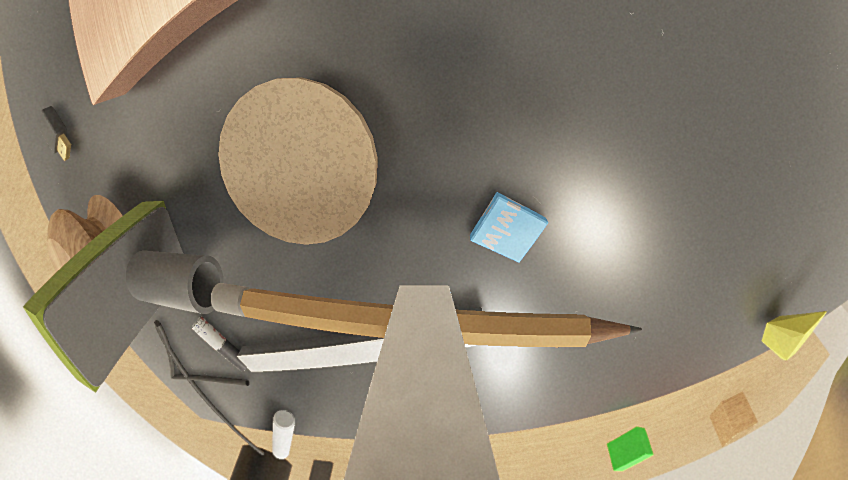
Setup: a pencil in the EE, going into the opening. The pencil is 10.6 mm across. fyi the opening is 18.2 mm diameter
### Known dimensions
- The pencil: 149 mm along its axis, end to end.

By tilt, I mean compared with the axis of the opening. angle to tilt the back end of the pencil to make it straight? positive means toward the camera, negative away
-2°
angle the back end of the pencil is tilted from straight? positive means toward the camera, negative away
+2°
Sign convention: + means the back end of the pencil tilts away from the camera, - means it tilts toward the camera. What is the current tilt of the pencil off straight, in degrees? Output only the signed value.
-2
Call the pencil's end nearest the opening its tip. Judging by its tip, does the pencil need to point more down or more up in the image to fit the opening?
down
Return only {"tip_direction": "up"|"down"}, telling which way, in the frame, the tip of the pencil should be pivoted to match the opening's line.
{"tip_direction": "down"}
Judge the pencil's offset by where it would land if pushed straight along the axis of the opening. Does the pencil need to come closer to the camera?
No.
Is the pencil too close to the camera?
Yes.
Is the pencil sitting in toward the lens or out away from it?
in
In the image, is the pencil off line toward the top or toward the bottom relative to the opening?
Toward the bottom
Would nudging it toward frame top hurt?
No
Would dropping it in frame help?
No
